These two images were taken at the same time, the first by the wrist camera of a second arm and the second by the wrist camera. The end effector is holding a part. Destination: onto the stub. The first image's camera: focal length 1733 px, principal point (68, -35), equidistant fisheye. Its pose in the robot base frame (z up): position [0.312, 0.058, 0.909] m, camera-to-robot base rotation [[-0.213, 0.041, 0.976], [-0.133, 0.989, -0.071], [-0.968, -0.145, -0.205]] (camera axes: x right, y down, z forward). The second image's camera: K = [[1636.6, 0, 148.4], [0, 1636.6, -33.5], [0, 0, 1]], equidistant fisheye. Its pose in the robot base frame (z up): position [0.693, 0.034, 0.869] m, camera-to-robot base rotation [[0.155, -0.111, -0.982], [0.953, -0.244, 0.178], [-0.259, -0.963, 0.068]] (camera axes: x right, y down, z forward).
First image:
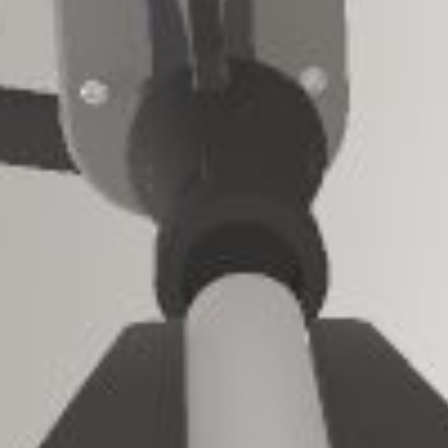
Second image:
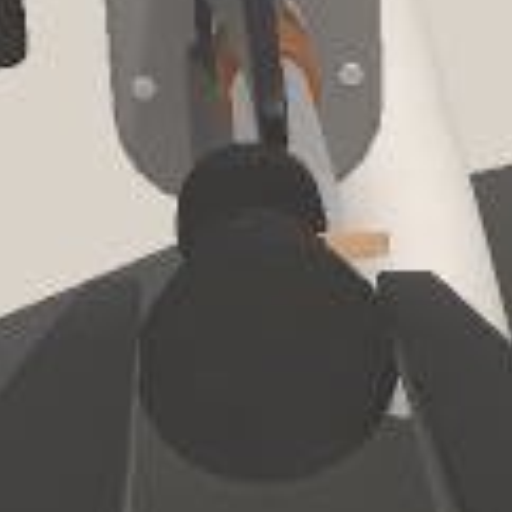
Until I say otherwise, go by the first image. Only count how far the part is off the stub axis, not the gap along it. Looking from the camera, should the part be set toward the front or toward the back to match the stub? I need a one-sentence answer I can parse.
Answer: It should be set toward the back.
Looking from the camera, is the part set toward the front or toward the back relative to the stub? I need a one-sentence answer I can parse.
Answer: It is set toward the front.
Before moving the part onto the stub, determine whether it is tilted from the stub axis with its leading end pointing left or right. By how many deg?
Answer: 0 degrees
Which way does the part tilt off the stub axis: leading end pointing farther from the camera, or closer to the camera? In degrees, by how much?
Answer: 0 degrees
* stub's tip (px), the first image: (244, 328)
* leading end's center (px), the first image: (241, 279)
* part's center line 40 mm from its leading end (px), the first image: (229, 173)
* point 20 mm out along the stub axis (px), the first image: (237, 267)
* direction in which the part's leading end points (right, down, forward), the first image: [-0.06, 0.16, -0.98]
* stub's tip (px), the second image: (293, 210)
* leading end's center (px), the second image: (249, 210)
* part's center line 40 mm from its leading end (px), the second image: (263, 332)
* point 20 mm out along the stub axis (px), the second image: (303, 264)
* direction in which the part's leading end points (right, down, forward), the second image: [0.02, -0.18, 0.98]
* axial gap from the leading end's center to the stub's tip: 0 mm
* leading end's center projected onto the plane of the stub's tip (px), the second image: (249, 210)
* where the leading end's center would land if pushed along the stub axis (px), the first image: (241, 279)
